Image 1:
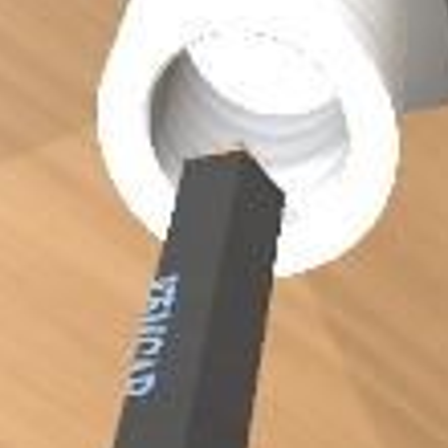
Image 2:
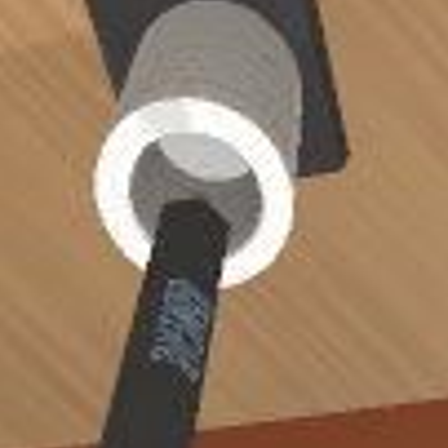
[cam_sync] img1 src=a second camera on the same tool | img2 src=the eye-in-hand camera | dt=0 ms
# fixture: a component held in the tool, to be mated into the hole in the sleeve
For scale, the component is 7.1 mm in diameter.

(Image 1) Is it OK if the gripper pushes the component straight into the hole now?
Yes. It's lined up and straight, so push it straight in.
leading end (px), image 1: (240, 146)
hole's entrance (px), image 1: (249, 137)
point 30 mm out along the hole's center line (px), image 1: (202, 361)
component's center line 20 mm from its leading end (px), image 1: (212, 286)
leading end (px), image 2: (200, 193)
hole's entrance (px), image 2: (195, 198)
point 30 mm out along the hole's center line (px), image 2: (163, 350)
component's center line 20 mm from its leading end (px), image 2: (180, 288)
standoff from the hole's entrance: 0.2 mm
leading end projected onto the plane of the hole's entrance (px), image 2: (200, 192)
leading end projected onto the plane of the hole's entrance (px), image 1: (240, 145)
